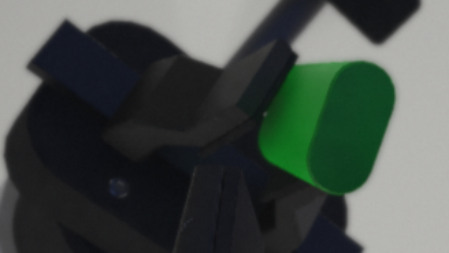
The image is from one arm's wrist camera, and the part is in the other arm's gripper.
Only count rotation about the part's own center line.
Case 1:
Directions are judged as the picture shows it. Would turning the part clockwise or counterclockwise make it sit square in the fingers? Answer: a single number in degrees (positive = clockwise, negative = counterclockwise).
19
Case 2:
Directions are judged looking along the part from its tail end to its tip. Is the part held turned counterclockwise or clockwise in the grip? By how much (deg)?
Clockwise, 19 degrees
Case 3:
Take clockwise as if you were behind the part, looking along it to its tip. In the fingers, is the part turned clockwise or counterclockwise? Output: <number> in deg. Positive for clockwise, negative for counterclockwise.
19
